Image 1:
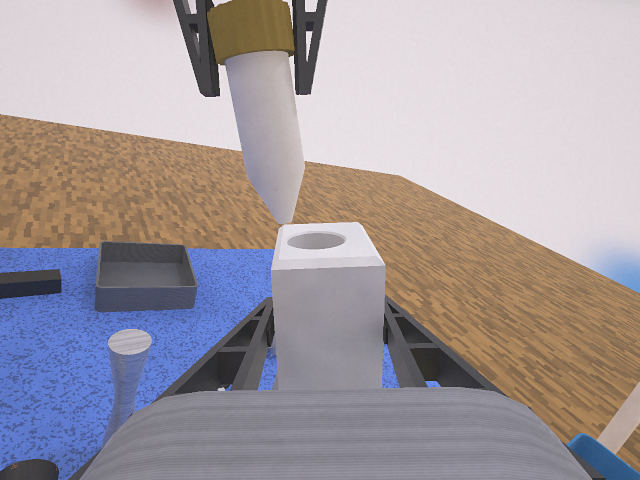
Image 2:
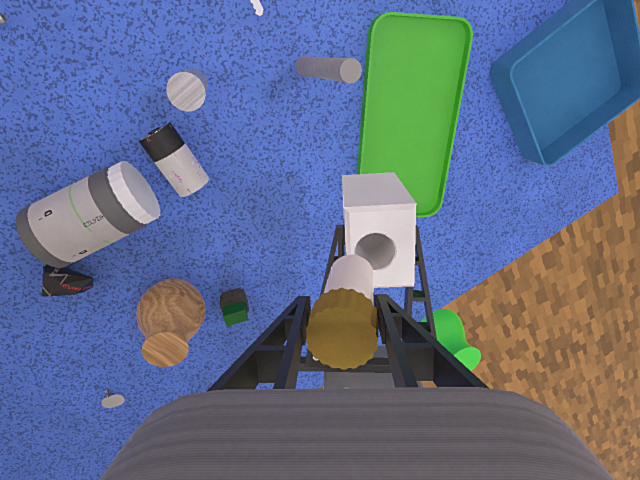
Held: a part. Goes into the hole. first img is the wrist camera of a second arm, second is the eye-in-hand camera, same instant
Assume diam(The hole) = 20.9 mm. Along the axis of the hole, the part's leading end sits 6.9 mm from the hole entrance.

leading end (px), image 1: (284, 222)
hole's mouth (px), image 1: (315, 239)
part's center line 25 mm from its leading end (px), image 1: (272, 151)
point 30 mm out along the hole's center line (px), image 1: (313, 155)
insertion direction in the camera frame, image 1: [0.02, 0.95, 0.30]
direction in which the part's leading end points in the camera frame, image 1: [0.14, 0.95, 0.29]
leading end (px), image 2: (354, 258)
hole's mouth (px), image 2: (374, 252)
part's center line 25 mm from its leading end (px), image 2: (350, 281)
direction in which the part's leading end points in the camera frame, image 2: [0.15, -0.36, 0.92]
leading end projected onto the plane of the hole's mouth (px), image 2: (354, 253)
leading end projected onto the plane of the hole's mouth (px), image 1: (285, 240)
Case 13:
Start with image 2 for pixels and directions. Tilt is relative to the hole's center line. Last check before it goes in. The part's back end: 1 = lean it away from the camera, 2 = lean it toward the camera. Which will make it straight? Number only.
1
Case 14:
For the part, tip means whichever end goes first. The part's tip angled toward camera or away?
away
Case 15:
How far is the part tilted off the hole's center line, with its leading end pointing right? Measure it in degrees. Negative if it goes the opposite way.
6.5
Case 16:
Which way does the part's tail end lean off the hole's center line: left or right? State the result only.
left
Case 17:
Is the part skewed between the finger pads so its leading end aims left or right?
right
